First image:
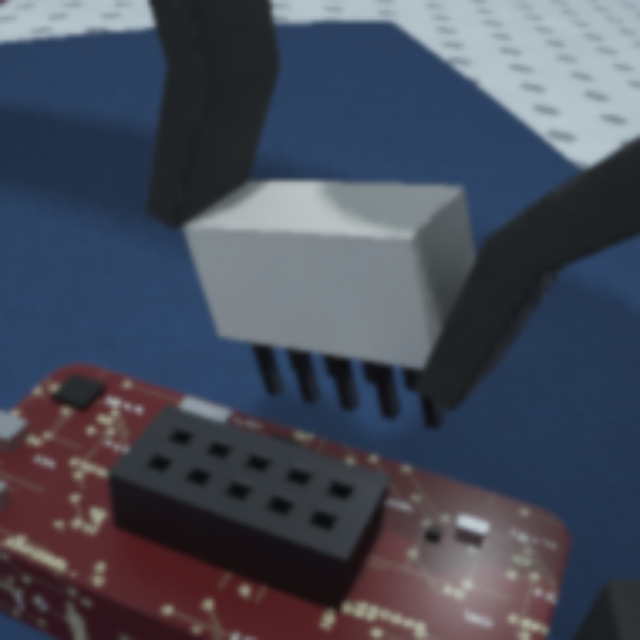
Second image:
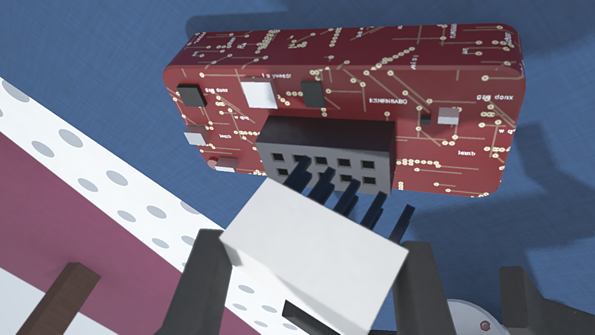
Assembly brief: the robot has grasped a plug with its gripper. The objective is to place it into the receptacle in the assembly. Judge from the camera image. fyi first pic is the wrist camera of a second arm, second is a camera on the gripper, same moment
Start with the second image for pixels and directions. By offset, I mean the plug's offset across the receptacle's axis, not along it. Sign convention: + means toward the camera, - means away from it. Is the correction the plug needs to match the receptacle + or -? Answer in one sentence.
The correction is -.
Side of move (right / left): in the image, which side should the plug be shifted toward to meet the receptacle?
Left
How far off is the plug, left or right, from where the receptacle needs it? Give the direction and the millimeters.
11.8 mm right
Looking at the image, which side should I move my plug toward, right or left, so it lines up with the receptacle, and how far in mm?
Left, 11.8 mm
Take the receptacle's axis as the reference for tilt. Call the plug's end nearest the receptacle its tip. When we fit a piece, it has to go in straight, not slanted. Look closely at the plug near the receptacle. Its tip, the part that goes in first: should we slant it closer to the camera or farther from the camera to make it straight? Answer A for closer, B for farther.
B
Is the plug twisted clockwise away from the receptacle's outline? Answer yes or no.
Yes
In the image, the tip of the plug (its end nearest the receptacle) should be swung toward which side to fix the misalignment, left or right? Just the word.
left
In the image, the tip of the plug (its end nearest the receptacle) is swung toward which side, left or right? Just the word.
right
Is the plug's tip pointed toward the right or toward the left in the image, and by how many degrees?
Toward the right, 15°
